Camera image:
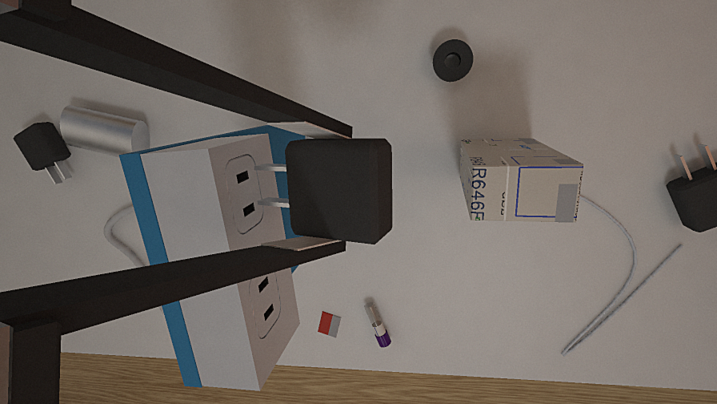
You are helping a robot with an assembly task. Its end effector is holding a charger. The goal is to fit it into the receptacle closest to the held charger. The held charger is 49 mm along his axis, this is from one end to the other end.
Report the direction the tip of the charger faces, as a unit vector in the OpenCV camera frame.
[-0.91, -0.07, 0.41]

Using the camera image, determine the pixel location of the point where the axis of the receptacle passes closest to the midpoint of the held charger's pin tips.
[262, 192]

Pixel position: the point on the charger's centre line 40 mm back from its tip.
[360, 189]

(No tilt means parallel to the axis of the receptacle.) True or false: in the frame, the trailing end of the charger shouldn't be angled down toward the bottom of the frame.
True

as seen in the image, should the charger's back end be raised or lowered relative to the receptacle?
it should be raised.

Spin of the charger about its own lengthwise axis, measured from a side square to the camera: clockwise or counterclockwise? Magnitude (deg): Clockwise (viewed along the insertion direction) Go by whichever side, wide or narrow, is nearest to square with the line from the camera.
counterclockwise, 13 degrees

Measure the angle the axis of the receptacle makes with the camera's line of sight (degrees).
60 degrees

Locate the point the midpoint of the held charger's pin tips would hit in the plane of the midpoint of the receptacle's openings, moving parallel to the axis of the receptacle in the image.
[243, 184]

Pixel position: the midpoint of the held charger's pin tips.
[260, 184]

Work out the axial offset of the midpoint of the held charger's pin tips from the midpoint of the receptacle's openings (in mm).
7.0 mm

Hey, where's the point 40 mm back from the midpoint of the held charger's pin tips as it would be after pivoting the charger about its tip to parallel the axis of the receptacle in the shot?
[367, 178]

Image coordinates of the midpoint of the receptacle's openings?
[245, 193]

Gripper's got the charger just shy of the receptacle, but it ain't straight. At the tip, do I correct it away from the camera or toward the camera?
Toward

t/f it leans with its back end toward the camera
true

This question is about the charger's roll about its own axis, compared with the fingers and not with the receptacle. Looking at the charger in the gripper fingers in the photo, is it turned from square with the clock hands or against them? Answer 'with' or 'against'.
against

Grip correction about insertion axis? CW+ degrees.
+13°

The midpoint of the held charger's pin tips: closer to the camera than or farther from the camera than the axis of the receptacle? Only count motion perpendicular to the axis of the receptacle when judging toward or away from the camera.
closer

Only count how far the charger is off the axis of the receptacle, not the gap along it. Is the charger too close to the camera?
Yes.
